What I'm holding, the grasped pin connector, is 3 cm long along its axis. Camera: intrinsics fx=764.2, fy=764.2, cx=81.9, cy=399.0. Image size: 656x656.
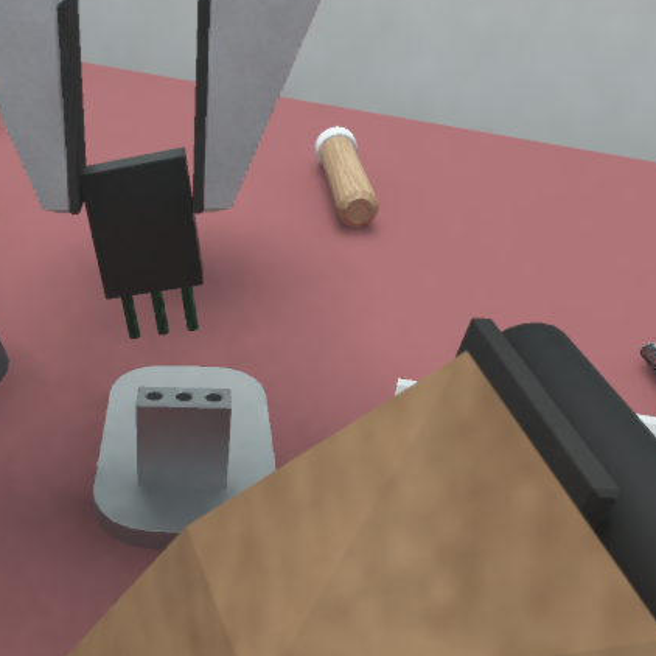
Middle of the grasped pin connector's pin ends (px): (163, 332)
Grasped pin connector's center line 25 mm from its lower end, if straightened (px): (164, 190)
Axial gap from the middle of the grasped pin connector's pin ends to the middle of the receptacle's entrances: 9.0 mm
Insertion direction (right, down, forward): [0.05, 0.84, 0.55]

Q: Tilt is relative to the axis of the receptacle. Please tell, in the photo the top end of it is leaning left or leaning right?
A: left
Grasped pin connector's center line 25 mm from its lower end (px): (137, 191)

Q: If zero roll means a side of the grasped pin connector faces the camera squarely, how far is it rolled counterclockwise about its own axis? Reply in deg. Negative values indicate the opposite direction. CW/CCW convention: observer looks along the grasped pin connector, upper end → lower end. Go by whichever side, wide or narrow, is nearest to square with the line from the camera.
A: -6.9
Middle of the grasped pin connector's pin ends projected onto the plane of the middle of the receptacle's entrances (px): (163, 377)
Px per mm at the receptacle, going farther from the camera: 3.2
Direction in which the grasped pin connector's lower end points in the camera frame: [0.22, 0.85, 0.49]
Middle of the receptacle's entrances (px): (183, 395)

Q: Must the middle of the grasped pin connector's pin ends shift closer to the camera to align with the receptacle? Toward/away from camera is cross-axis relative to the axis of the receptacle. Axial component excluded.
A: Yes

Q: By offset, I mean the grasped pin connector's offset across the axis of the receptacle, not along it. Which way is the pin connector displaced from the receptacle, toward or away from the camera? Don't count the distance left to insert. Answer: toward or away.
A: away

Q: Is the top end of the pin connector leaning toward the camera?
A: No
